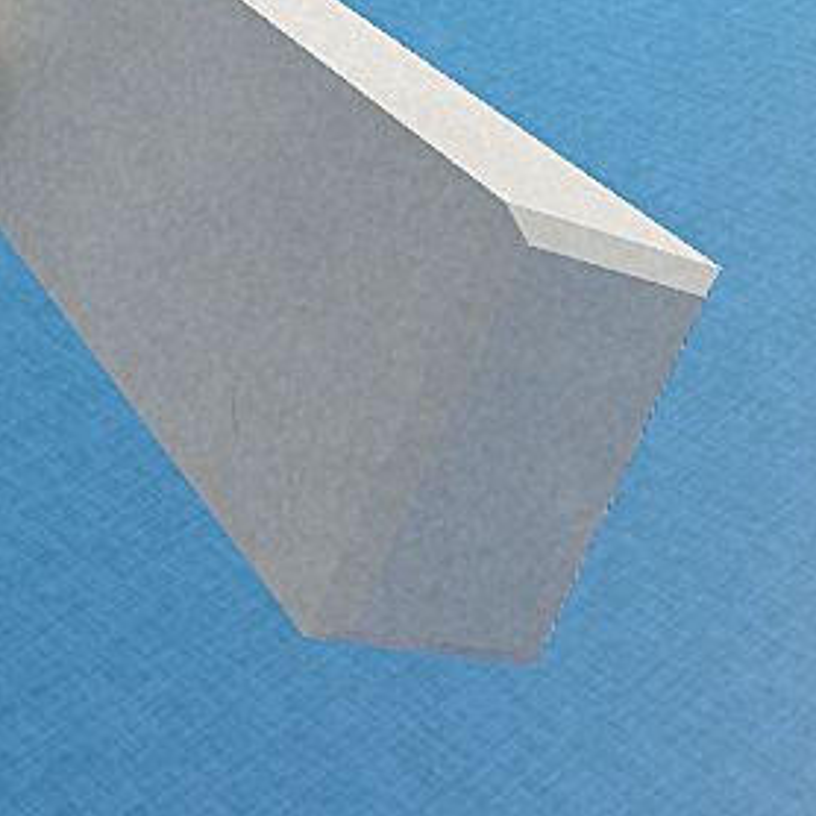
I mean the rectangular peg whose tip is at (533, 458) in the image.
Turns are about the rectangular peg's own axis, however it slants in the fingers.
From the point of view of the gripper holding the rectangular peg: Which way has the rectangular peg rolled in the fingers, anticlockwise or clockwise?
Anticlockwise
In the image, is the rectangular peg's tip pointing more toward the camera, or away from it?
Toward
